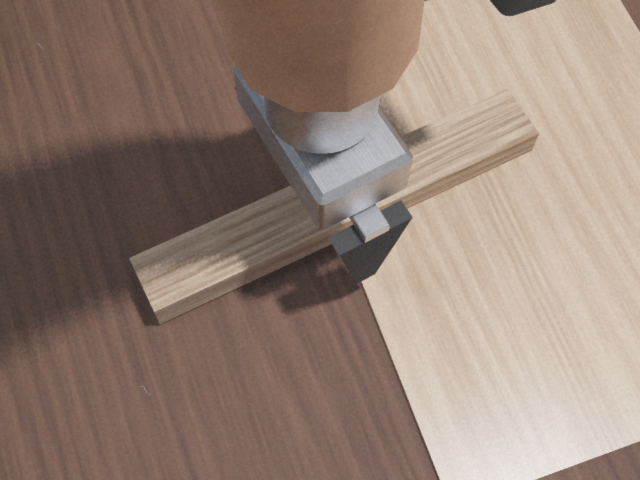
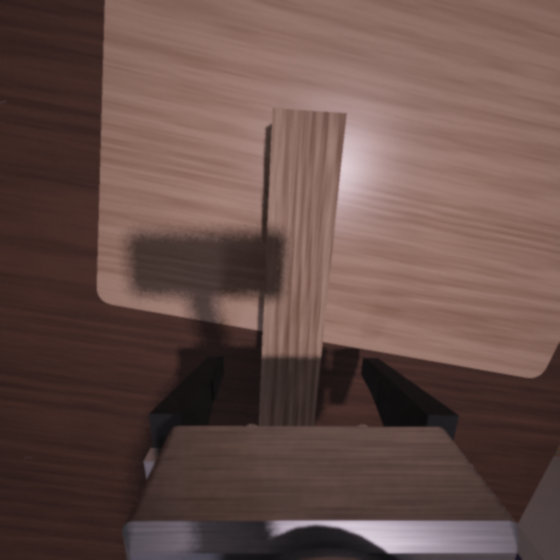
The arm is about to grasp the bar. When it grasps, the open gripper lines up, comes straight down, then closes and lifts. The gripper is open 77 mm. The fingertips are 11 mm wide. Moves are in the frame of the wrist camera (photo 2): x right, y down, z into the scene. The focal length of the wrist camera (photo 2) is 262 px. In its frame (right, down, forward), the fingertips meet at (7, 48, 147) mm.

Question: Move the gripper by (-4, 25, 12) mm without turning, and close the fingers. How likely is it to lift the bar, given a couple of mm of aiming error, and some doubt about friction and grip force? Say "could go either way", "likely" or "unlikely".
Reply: likely
